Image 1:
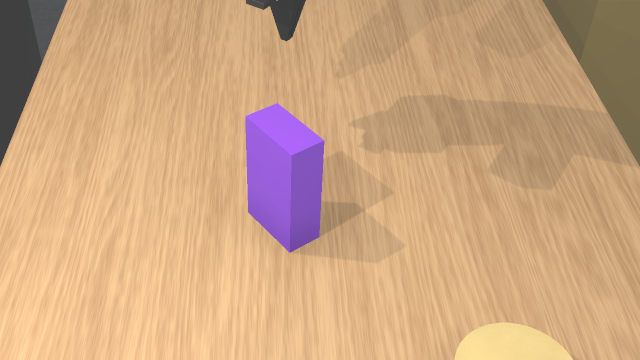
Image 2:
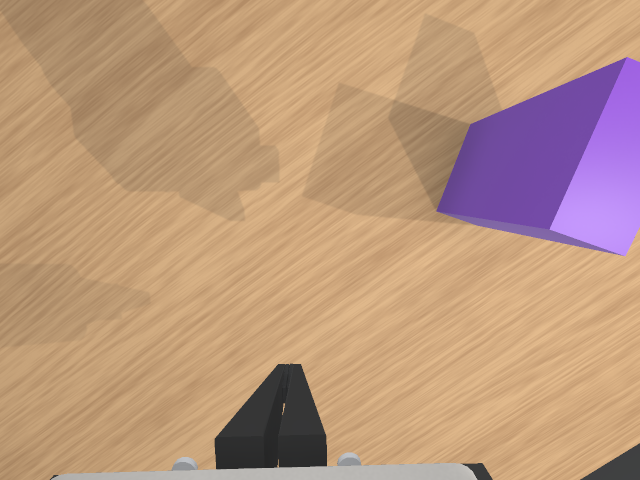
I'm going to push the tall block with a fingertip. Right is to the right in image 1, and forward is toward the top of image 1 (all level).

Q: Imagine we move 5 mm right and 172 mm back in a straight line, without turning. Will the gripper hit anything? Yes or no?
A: Yes
